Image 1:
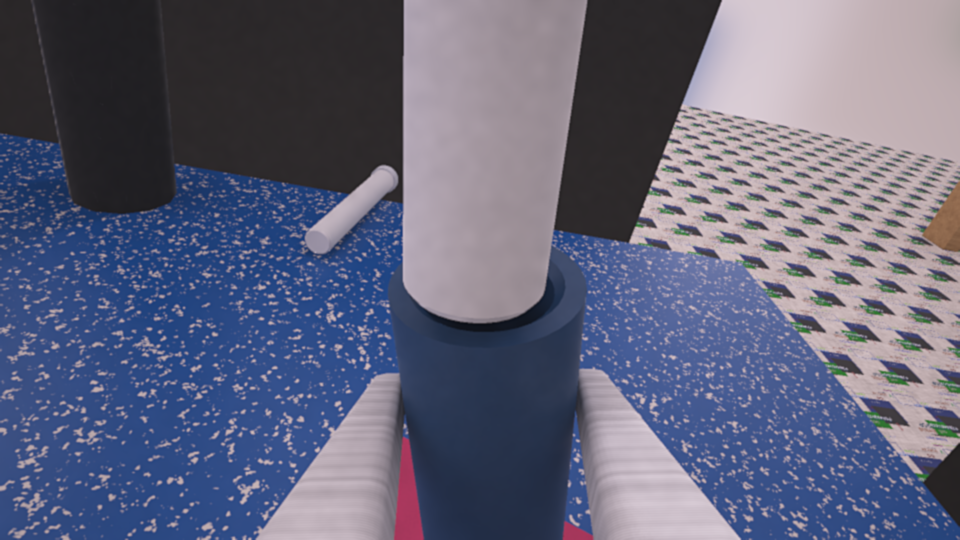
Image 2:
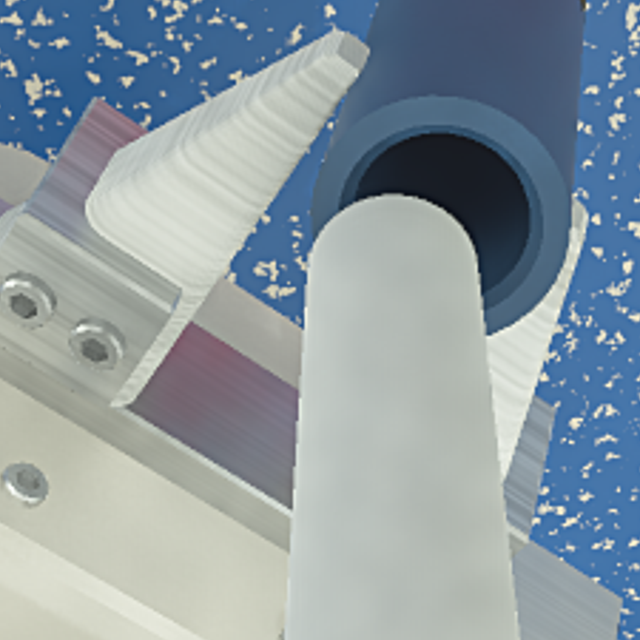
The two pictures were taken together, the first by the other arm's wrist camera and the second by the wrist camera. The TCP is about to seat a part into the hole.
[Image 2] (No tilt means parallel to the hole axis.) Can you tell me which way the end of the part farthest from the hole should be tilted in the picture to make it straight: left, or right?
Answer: Left
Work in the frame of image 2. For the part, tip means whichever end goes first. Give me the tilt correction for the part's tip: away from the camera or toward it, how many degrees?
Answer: Toward the camera, 2°
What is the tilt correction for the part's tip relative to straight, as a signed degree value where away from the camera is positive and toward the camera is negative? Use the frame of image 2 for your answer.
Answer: -2°
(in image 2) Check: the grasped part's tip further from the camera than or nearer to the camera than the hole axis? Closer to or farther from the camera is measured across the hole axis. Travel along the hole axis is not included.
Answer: further
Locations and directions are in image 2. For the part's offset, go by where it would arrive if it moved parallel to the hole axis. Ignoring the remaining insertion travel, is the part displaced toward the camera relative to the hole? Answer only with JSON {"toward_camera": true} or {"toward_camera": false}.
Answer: {"toward_camera": false}
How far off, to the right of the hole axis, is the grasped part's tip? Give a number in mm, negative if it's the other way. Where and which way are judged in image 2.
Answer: -3
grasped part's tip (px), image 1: (473, 286)
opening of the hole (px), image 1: (486, 282)
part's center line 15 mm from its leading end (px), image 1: (484, 145)
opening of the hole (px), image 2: (439, 226)
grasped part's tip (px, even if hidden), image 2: (392, 271)
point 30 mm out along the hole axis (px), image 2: (402, 412)
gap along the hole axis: 3 mm
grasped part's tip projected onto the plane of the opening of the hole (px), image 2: (396, 257)
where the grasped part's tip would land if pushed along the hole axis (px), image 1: (474, 307)
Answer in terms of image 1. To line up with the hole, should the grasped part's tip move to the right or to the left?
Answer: right
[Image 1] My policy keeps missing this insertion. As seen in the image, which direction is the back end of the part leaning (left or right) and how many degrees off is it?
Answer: Right, 6 degrees
